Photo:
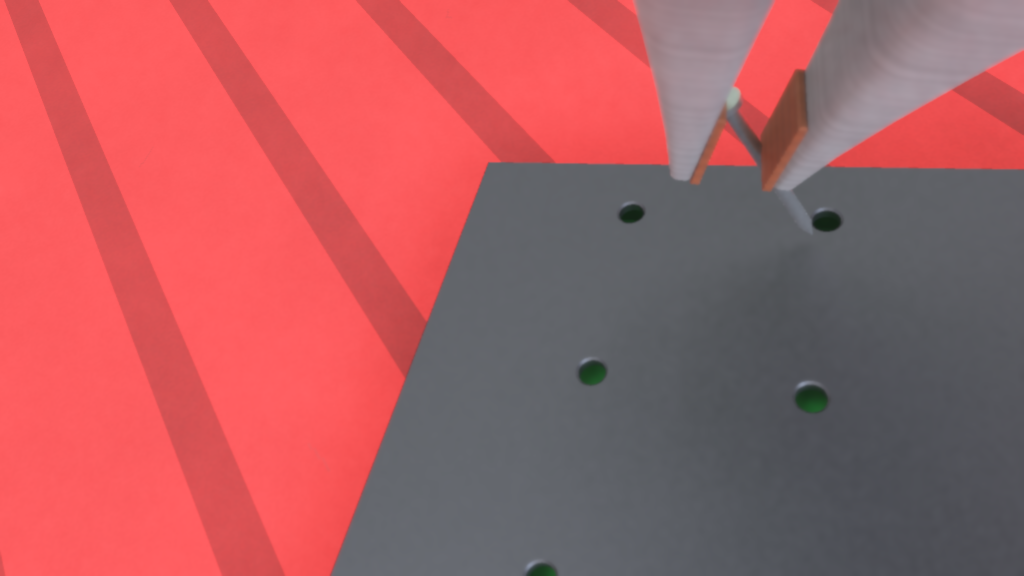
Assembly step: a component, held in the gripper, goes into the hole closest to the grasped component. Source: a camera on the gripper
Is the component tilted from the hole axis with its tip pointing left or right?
right
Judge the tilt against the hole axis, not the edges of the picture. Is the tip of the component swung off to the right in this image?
Yes.
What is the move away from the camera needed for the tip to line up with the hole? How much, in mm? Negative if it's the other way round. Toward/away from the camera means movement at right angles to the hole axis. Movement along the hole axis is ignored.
+4.6
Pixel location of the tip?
(811, 234)
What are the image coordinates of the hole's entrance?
(826, 219)
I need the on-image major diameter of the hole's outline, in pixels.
29 px
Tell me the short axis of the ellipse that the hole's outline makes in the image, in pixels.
21 px
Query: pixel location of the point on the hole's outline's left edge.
(812, 219)
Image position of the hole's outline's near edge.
(826, 230)
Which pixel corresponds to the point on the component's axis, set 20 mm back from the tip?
(760, 155)
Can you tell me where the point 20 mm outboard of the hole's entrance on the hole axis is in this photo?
(833, 129)
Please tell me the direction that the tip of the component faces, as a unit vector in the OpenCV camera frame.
[0.60, 0.51, 0.62]
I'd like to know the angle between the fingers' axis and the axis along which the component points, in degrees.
40.7°
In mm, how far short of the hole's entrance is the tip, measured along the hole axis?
2.0 mm
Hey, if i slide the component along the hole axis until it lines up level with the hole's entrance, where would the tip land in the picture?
(811, 241)
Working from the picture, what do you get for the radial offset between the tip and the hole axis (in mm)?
5.0 mm
